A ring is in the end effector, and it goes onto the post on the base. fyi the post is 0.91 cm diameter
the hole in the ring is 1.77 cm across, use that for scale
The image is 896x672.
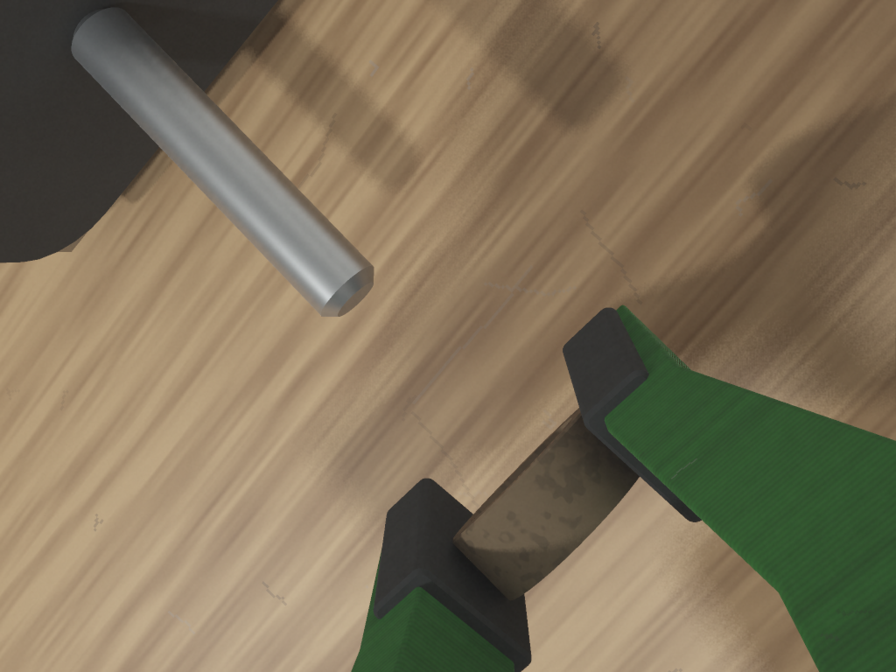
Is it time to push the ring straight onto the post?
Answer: Yes. It's lined up and straight, so push it straight on.

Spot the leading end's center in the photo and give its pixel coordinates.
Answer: (521, 469)

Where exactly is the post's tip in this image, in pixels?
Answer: (355, 299)

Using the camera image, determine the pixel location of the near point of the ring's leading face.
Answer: (524, 472)

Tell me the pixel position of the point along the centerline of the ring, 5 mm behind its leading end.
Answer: (550, 498)

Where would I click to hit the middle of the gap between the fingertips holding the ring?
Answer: (540, 456)

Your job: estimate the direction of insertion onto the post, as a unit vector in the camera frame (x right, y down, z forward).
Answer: [-0.69, -0.71, 0.11]

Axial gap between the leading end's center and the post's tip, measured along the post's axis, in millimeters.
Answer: 29.4 mm

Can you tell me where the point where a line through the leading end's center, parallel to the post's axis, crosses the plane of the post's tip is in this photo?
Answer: (357, 299)

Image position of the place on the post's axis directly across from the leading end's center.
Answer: (520, 470)
